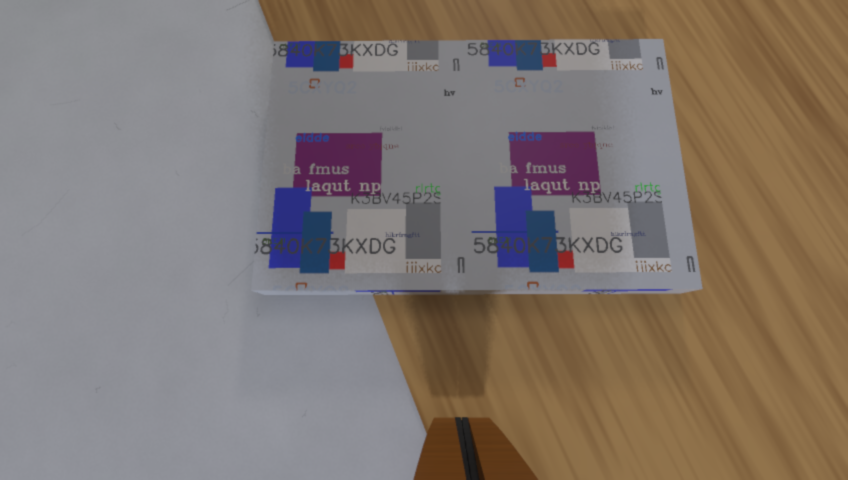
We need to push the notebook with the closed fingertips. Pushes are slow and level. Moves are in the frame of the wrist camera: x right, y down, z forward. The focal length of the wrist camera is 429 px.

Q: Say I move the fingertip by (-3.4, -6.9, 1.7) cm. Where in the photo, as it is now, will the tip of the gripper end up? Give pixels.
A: (352, 192)

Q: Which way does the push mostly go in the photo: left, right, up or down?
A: up

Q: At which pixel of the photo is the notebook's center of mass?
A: (470, 163)

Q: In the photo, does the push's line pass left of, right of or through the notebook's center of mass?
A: Left of it

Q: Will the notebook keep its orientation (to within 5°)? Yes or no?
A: No
